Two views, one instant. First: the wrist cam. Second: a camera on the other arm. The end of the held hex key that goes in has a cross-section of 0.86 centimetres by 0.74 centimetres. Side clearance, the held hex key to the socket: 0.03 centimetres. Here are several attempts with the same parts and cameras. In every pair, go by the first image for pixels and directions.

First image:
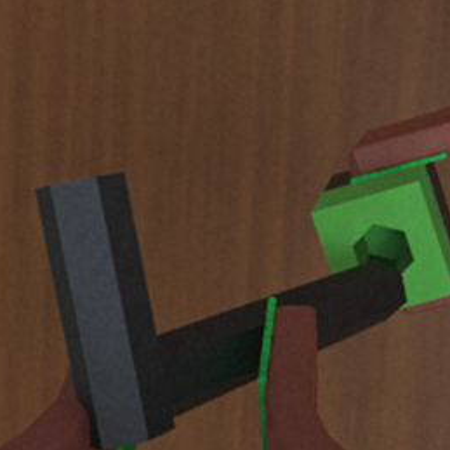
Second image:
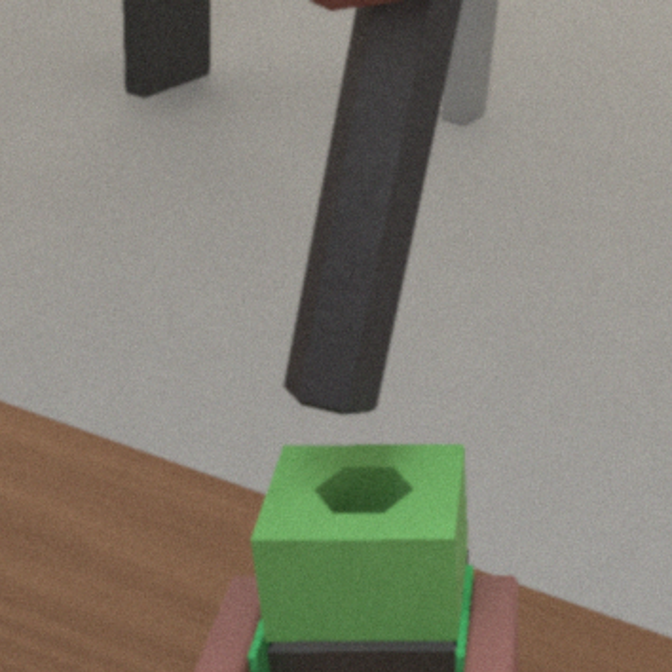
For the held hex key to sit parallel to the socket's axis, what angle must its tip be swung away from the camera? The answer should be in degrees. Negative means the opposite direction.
-2
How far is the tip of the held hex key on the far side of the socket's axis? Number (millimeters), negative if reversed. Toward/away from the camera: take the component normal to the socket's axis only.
2.0
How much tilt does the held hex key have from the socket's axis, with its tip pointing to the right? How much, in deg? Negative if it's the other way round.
21
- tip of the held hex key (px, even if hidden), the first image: (382, 289)
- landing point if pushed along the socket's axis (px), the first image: (388, 268)

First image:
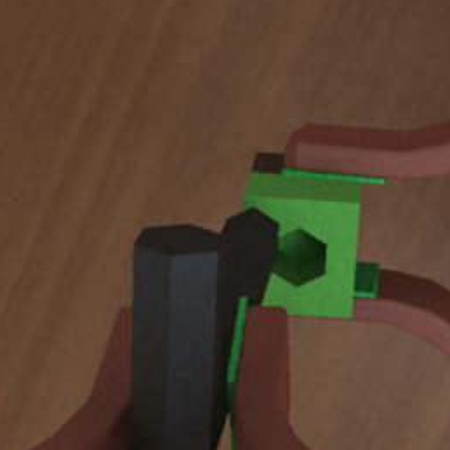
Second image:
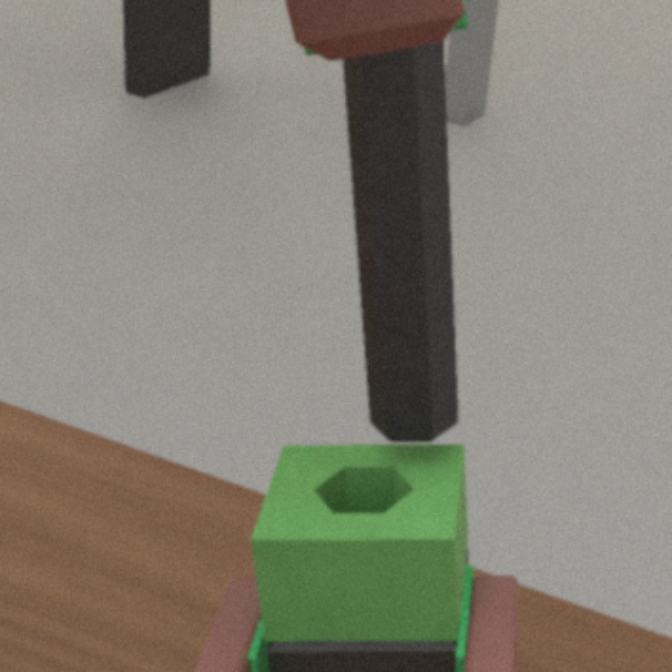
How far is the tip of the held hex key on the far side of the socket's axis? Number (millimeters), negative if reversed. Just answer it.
-3.4
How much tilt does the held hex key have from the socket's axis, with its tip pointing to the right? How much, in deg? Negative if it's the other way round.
2
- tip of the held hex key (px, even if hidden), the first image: (253, 234)
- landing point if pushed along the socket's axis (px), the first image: (254, 226)
